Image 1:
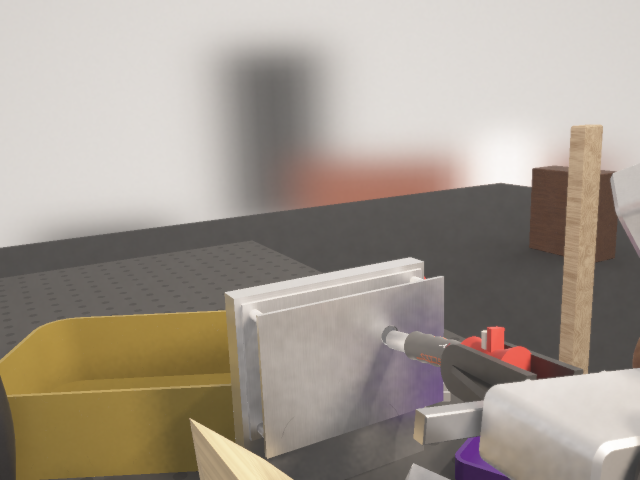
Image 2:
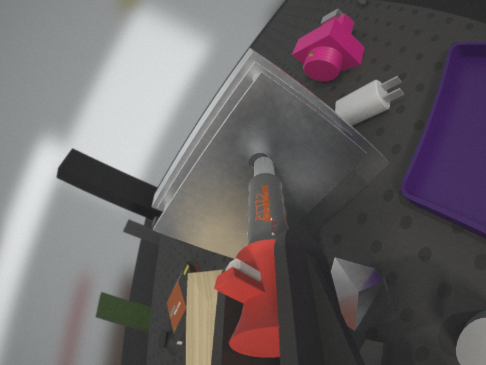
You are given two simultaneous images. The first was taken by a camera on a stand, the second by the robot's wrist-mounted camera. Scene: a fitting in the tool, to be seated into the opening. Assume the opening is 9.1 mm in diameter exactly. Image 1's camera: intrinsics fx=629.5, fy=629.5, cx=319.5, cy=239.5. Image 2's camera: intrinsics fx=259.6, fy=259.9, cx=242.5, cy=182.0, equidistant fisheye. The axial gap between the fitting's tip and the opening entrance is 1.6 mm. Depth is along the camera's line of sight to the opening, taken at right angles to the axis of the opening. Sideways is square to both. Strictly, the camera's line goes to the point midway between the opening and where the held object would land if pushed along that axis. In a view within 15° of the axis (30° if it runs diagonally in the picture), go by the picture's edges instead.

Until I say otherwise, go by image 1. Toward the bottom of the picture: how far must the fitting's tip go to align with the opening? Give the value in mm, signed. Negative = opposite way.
-1
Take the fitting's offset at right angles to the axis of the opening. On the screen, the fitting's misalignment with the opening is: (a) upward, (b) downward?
(b) downward
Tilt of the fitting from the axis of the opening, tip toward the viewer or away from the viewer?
Away
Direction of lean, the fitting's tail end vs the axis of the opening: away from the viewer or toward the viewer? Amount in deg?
Toward, 5°
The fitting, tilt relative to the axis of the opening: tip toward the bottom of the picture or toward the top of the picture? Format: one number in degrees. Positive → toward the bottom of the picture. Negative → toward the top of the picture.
8
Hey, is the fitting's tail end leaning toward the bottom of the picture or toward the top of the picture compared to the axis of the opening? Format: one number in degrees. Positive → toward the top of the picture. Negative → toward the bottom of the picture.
8
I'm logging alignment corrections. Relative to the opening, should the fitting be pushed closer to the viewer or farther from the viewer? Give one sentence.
It should be pushed closer to the viewer.
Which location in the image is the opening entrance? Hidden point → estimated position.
(389, 335)
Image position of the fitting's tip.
(392, 339)
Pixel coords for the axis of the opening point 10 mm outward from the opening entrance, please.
(402, 341)
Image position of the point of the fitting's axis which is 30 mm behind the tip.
(432, 350)
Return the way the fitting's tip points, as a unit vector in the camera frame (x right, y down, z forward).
[-0.48, -0.02, 0.87]
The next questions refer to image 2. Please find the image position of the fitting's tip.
(263, 165)
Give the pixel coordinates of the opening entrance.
(259, 162)
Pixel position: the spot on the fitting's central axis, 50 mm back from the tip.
(269, 250)
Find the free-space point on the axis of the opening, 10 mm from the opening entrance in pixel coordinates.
(262, 175)
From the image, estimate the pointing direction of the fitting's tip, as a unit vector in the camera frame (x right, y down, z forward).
[0.03, -0.55, 0.83]
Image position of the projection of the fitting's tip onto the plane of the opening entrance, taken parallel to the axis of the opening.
(263, 163)
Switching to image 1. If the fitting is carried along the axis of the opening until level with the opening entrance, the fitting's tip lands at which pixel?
(391, 338)
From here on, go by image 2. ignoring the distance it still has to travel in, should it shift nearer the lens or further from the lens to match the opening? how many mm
nearer the lens, 1 mm
